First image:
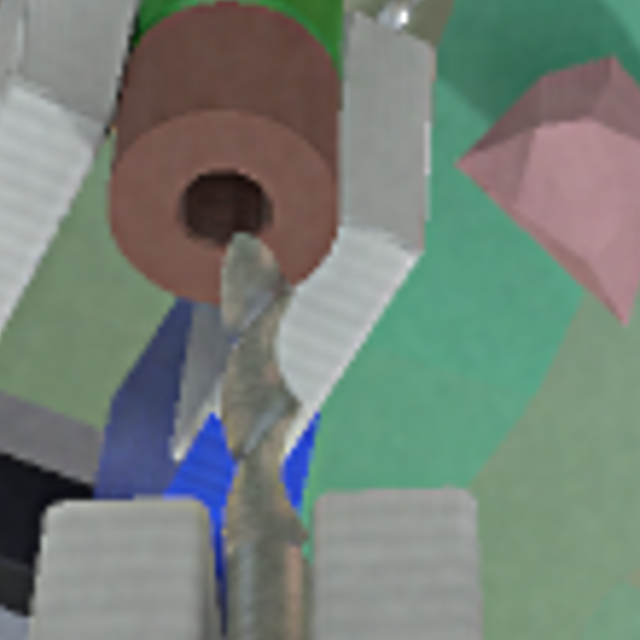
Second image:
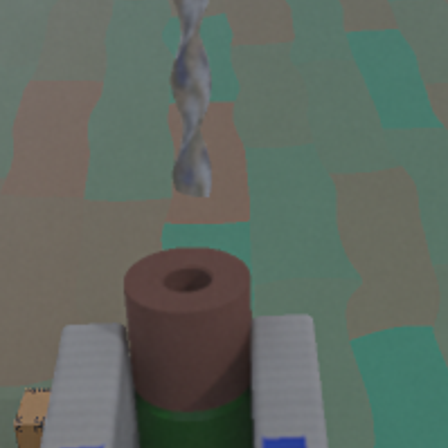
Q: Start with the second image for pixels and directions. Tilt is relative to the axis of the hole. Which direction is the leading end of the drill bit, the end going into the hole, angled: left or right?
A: left
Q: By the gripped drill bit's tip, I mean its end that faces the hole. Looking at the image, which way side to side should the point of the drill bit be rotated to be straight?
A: Right
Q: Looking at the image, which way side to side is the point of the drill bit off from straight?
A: Left
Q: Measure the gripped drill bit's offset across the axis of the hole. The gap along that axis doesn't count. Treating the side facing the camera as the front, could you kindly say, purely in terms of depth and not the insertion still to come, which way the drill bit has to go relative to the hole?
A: Toward the front
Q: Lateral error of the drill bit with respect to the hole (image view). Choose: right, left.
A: Right
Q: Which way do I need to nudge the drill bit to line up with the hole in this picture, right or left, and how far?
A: Left, 1.3 mm
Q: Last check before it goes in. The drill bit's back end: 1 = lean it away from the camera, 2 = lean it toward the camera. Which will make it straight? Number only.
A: 2
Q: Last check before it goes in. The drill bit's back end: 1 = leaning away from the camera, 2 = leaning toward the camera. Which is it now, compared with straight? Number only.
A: 1
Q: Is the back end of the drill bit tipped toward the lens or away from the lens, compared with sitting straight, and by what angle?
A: Away from the lens, 1.7°
